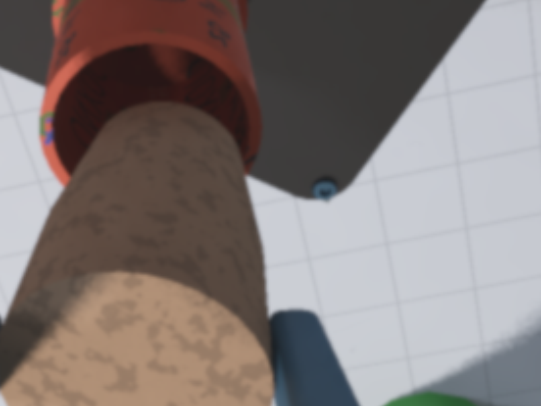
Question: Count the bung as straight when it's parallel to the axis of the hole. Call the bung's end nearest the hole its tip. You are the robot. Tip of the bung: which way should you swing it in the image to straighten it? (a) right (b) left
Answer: b
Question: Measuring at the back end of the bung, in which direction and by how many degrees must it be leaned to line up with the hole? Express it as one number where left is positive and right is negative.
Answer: -7°
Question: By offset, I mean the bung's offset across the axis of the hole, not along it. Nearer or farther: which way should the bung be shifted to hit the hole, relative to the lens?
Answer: Nearer
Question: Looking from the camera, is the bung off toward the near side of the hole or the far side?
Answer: Far side
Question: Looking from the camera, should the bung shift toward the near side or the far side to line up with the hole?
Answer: Near side
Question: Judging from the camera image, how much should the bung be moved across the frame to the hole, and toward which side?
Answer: 2.3 mm toward the left
